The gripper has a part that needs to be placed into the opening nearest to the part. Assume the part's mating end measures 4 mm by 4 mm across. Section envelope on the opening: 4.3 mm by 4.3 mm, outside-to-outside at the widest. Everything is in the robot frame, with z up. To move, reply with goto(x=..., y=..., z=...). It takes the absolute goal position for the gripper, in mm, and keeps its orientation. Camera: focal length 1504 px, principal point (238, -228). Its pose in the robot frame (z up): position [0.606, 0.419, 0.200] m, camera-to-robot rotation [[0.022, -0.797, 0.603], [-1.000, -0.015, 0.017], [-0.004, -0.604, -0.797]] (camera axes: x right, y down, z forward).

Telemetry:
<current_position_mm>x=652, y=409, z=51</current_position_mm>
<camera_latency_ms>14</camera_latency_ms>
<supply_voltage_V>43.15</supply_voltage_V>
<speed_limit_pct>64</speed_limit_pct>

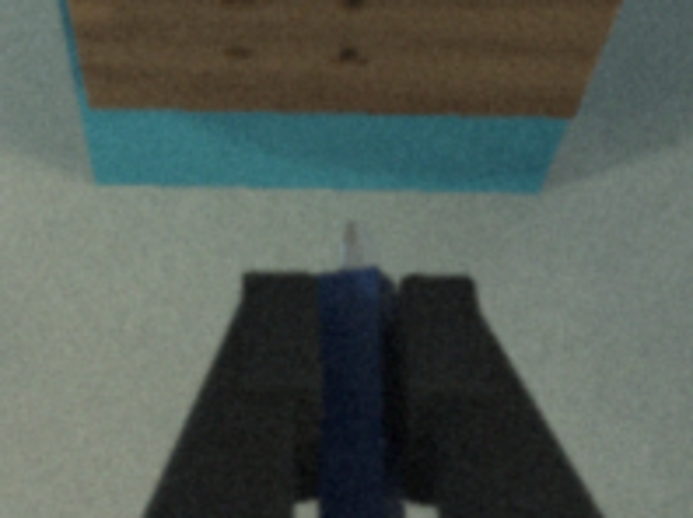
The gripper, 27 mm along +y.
goto(x=652, y=436, z=51)

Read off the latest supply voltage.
43.15 V

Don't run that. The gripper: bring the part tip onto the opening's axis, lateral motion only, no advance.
goto(x=652, y=410, z=54)
